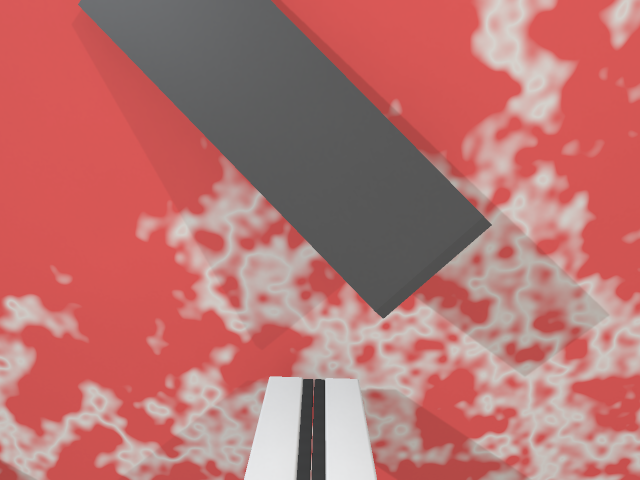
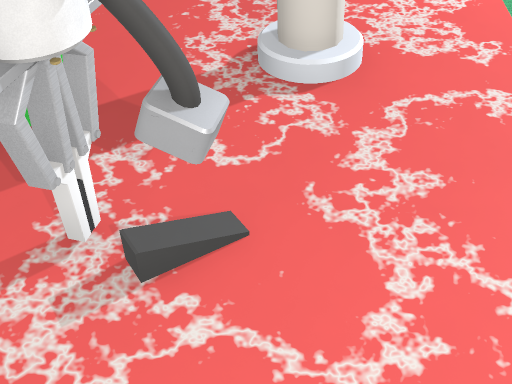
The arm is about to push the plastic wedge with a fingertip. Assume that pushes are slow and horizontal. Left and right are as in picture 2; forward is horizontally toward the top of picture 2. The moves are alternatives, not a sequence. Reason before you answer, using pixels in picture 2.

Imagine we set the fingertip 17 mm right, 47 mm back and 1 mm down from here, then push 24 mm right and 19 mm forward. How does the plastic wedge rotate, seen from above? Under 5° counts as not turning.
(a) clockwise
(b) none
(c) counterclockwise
Center of mass: (173, 243)
Path: (98, 288) to (145, 262)
The line of the push goes through the center of mass.
That leaves almost no lever to turn it.
Answer: b

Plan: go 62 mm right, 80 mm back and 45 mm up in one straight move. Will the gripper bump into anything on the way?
Path of the gripper's tip: (84, 229) to (163, 273)
Height above the table: 6 mm to 51 mm
After 34 mm, a finger hits the plastic wedge at (120, 233).
Answer: Yes.
